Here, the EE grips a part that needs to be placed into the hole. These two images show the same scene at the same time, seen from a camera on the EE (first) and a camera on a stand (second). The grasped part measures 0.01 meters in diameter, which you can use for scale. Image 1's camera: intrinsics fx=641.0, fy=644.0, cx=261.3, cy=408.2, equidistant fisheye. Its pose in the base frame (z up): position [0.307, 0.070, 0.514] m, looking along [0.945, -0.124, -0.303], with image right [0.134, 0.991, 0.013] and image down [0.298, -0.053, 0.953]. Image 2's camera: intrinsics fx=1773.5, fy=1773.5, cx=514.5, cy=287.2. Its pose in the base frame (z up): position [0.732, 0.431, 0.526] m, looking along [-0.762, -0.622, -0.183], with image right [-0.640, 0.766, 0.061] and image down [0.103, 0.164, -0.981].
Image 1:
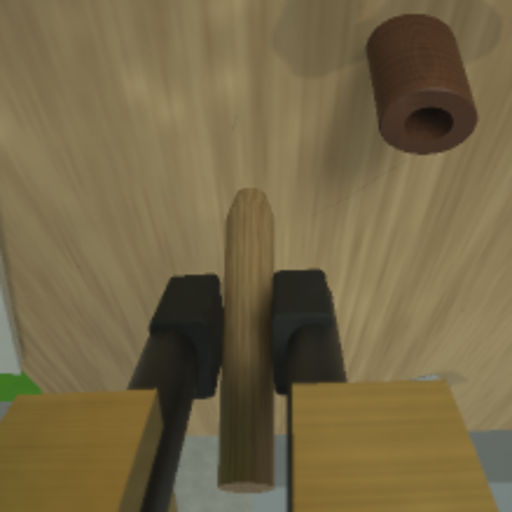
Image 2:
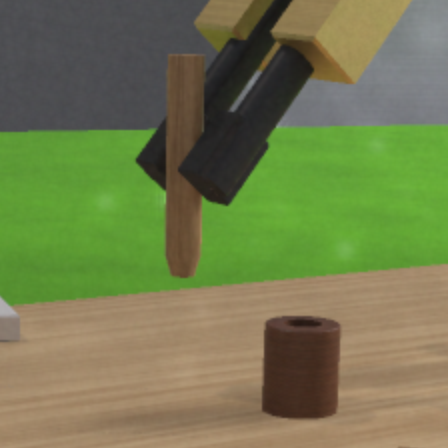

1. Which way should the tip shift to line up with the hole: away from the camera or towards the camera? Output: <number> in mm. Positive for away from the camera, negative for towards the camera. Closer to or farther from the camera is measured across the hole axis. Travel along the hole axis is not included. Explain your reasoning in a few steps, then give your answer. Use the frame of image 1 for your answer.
Image 1: tip at (250, 196), hole at (428, 124)
Image 2: tip at (182, 275), hole at (303, 323)
Let g be the gap along the axis, d the offset away from image 1's camera, and s the offset to the right in image 1
s ≈ -38.0 mm
In image 1 it looks 7.3 mm out along the axis: 0.75 g + 0.65 d + 0.13 s = 7.3
In image 2 it looks 12.0 mm out along the axis: 0.98 g - 0.15 d - 0.15 s = 12.0
Solving: g = 7.9 mm, d = 9.7 mm
Final answer: -9.7
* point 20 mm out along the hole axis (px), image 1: (444, 203)
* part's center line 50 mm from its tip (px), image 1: (246, 428)
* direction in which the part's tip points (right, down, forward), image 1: [0.01, -0.95, 0.30]
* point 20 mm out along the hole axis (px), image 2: (305, 250)
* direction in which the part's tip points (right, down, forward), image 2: [-0.05, 0.98, 0.17]
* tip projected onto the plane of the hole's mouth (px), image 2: (181, 303)
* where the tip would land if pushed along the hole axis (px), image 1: (250, 167)
